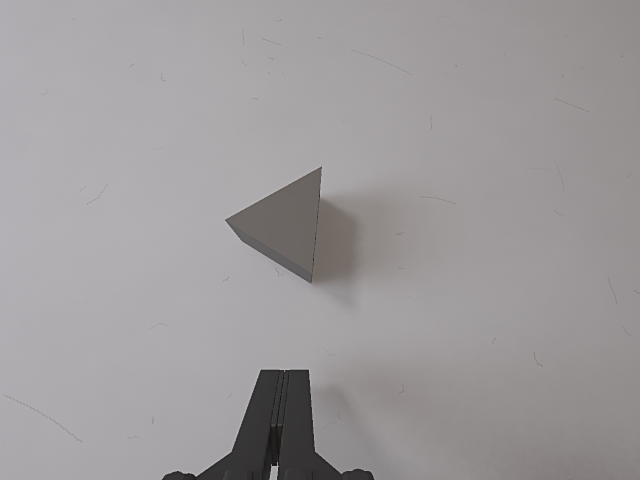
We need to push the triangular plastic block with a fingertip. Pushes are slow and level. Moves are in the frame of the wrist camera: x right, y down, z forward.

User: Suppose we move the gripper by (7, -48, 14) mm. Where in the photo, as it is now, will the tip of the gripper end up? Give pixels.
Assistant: (304, 262)

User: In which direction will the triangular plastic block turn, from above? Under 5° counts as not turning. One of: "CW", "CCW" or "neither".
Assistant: CCW

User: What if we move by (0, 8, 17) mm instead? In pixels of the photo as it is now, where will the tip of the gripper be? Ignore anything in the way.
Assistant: (289, 387)

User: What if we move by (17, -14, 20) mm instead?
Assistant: (327, 336)

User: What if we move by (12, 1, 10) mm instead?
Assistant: (314, 378)

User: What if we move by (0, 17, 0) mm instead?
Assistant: (284, 429)
